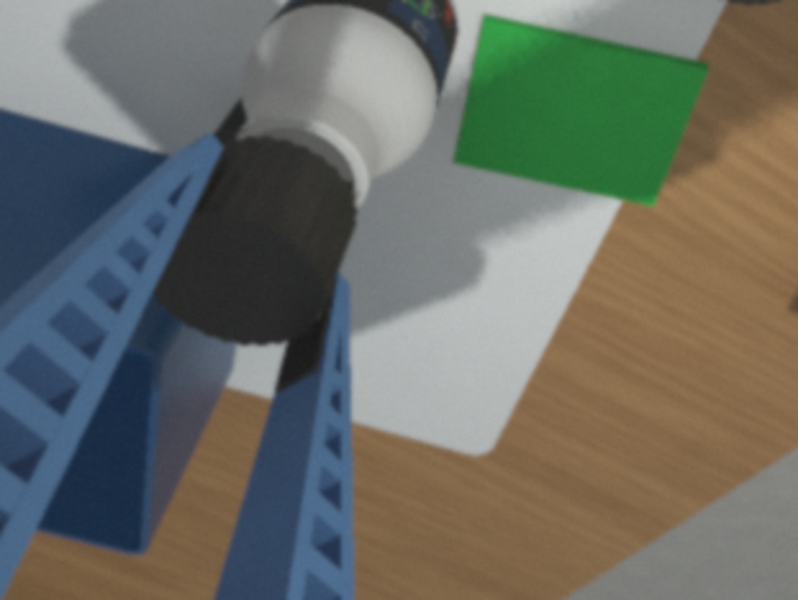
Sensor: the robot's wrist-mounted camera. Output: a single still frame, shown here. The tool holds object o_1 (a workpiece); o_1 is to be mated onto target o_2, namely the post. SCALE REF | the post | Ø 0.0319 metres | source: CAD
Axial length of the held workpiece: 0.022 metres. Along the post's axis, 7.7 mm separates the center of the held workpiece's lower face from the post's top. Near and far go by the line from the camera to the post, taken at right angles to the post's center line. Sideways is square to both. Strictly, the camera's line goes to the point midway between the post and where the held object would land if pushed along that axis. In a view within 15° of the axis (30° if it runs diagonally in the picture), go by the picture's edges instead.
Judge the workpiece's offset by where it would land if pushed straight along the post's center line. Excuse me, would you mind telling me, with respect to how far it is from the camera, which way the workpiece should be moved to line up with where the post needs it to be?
Nearer the camera
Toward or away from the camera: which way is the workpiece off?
Away from the camera
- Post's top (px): [297, 174]
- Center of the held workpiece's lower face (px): [276, 202]
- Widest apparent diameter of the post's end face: 137 px
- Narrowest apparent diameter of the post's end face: 99 px
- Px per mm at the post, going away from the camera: 3.3
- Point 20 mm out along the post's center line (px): [262, 240]
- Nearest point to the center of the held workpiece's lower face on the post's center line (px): [285, 198]
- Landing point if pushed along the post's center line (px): [289, 178]
